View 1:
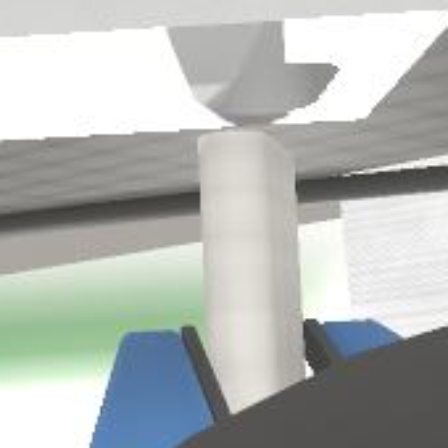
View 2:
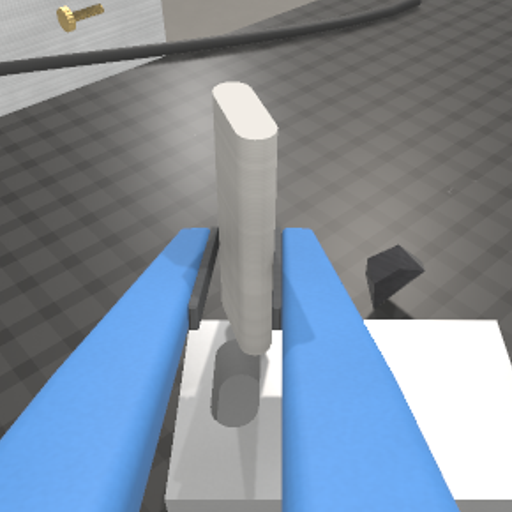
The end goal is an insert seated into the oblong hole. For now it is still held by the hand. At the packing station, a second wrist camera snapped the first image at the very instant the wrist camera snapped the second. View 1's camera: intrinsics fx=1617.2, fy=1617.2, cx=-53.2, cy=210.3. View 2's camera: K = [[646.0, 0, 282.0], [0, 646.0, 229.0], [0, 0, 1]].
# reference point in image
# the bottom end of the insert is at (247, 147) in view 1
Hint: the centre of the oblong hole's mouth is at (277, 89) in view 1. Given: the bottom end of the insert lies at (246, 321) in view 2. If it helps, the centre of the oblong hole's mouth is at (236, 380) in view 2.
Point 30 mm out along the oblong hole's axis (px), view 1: (303, 402)
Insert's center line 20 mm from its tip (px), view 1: (256, 339)
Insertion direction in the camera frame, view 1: [-0.05, -0.99, 0.16]
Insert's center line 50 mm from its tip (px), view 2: (243, 123)
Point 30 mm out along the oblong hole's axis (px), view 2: (228, 276)
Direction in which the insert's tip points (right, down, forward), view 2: [-0.03, 0.76, 0.65]
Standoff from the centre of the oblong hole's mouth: 3.0 mm
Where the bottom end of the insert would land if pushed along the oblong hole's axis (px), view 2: (246, 330)
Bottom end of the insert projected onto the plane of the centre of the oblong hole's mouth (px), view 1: (245, 120)
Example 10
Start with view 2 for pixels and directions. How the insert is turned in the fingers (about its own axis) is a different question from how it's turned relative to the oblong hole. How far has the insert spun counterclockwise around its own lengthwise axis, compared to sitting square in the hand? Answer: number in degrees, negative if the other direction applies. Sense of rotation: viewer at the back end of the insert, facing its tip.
20.7
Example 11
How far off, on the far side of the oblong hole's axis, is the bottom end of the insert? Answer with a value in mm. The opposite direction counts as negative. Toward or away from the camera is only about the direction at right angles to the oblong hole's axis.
13.1
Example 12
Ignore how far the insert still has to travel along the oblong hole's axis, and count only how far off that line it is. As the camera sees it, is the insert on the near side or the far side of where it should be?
the far side
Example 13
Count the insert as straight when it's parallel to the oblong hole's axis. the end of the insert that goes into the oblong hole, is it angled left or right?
left
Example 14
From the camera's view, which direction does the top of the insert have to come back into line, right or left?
Left
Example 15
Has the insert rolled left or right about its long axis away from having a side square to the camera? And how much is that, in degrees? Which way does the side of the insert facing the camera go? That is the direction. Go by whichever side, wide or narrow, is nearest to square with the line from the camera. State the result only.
Right, 17.8°
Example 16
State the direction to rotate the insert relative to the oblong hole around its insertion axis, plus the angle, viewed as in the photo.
clockwise, 20.7°
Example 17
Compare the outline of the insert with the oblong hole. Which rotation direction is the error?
Counterclockwise
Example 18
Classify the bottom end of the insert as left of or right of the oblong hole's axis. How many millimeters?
Right, 2.8 mm
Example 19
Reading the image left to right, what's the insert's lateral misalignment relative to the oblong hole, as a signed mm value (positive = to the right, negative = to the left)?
+2.8 mm
